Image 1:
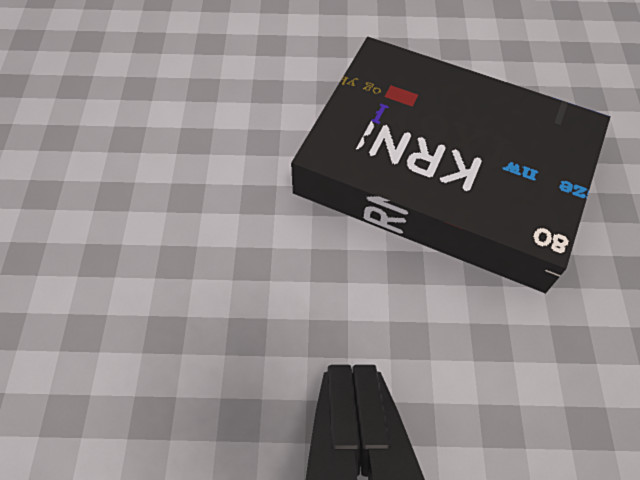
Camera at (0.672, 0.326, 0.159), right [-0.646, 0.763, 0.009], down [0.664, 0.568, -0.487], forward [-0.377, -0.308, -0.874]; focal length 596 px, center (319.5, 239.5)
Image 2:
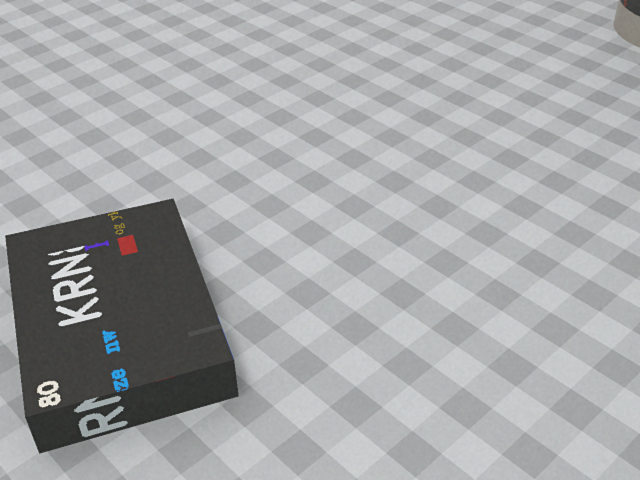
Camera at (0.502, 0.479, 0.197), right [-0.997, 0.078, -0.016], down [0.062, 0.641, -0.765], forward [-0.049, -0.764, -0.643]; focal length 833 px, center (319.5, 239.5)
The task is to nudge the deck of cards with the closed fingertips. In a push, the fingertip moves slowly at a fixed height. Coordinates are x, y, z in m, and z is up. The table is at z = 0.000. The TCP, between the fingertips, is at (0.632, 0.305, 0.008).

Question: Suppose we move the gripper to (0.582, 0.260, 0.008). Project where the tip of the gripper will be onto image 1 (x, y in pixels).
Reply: (341, 164)

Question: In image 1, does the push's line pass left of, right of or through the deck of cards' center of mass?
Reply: Left of it

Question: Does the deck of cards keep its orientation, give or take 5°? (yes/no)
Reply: no
